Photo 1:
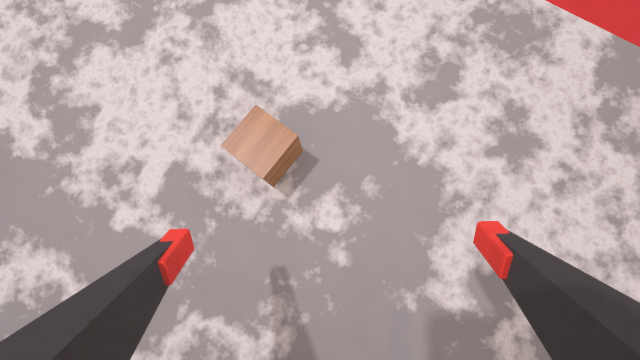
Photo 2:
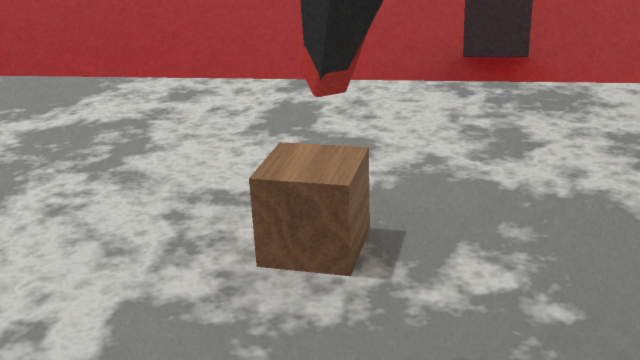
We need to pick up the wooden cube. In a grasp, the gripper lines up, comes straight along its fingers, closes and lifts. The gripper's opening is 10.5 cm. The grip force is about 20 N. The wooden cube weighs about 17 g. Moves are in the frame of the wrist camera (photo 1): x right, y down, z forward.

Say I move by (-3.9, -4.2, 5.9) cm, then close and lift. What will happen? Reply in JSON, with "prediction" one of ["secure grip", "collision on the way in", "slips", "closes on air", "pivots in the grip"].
{"prediction": "secure grip"}

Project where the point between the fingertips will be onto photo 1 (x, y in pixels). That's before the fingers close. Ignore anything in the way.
(259, 142)

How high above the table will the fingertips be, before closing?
2.4 cm

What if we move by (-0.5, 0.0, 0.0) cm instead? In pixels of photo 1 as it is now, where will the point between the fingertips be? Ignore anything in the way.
(318, 235)

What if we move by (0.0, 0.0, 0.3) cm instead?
(330, 233)
